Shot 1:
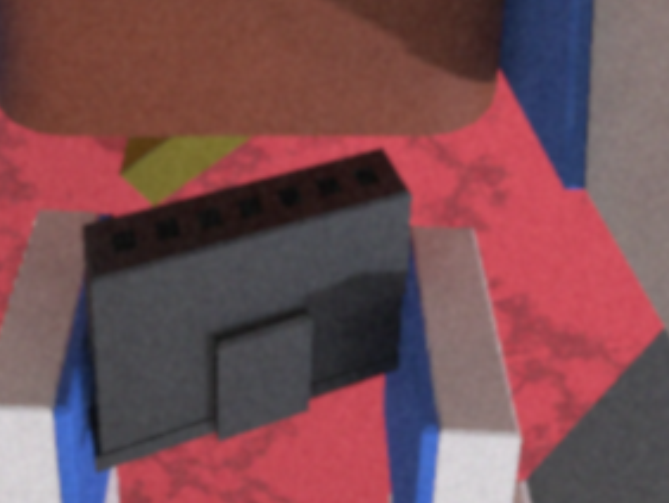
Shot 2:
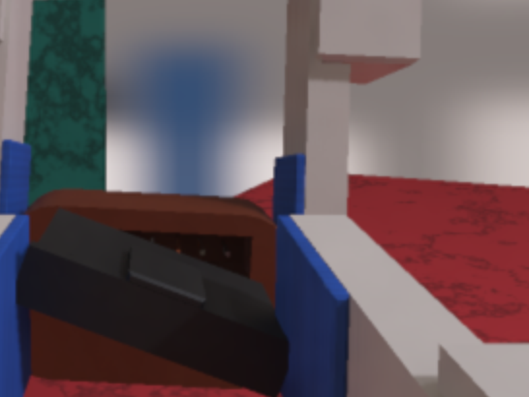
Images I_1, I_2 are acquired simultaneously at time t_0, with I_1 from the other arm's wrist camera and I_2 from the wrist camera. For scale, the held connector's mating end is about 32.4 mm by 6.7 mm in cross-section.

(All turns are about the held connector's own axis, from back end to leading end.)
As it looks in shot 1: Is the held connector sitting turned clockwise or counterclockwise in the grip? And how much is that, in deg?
21 degrees counterclockwise
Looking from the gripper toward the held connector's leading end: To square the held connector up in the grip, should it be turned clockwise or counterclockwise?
counterclockwise
